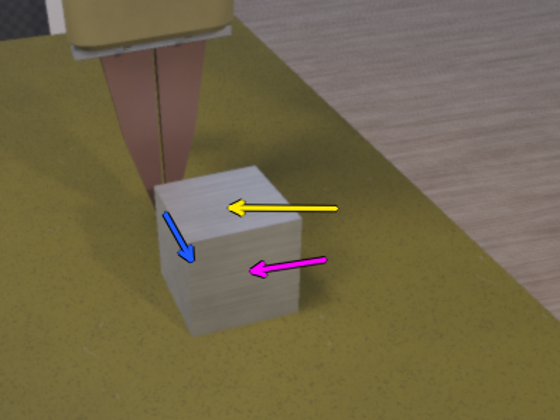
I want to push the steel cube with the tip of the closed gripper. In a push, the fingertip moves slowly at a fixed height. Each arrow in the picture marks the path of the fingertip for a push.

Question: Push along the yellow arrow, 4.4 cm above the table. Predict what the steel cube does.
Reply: It slides, and turns counterclockwise by about 30° (seen from above).

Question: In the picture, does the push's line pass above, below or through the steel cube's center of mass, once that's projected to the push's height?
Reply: Above it

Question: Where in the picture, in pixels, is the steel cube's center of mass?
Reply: (225, 248)

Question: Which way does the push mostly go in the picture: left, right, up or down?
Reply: left

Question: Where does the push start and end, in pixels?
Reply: From (335, 208) to (231, 207)
